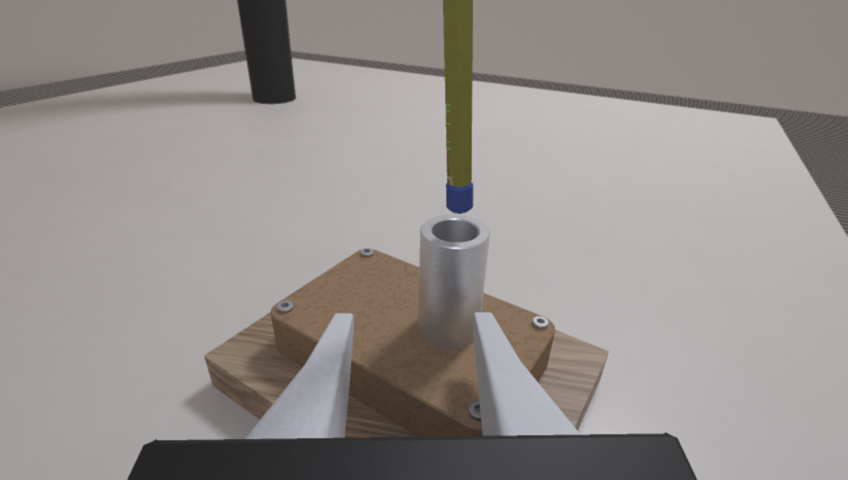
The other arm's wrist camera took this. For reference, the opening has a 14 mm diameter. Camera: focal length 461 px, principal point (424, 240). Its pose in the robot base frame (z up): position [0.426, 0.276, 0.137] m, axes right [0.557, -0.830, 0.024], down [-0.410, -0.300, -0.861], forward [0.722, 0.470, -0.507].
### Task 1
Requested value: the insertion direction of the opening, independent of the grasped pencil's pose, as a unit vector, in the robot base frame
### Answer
[0.00, 0.00, -1.00]
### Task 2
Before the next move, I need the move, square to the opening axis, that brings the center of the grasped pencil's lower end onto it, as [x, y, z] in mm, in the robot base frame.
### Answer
[2.1, 2.2, 0.0]
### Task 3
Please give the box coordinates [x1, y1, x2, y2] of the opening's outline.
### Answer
[431, 218, 478, 241]
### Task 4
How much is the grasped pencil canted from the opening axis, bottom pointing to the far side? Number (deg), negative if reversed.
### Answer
1
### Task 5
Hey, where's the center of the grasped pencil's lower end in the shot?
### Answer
(459, 209)
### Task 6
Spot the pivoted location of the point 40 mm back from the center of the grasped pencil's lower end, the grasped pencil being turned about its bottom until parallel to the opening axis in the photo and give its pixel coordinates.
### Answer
(470, 58)
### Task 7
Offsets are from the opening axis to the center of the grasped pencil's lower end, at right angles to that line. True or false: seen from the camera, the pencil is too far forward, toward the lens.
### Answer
True
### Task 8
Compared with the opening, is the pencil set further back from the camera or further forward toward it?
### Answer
Further forward
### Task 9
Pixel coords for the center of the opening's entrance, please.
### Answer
(455, 229)
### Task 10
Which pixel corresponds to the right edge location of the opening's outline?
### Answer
(478, 231)
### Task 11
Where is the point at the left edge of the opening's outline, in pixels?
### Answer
(431, 228)
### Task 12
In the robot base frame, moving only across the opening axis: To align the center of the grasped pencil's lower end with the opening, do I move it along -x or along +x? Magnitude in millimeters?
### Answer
+x, 2 mm
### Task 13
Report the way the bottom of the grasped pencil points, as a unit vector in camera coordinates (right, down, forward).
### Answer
[0.05, 0.85, 0.52]
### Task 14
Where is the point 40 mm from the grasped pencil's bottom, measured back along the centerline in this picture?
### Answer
(458, 59)
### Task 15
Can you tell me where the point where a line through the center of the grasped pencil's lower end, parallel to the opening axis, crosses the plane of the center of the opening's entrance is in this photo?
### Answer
(457, 234)
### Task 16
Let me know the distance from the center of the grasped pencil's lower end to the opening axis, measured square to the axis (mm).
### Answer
3 mm
